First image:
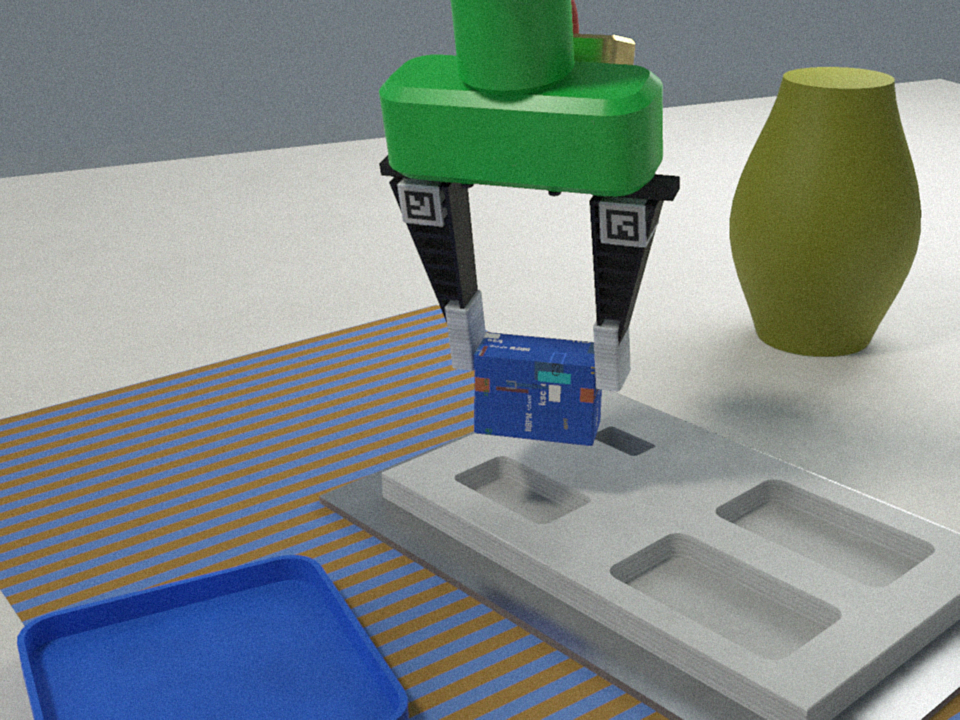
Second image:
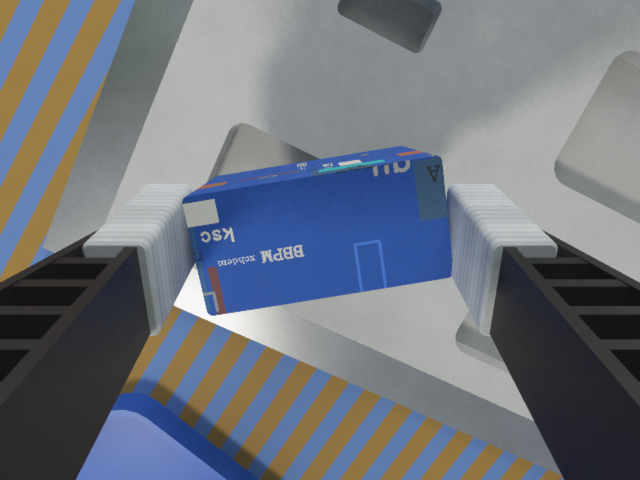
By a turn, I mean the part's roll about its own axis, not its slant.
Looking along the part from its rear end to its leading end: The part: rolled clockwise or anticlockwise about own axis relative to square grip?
anticlockwise

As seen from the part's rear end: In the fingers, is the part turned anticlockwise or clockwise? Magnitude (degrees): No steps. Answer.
9° anticlockwise
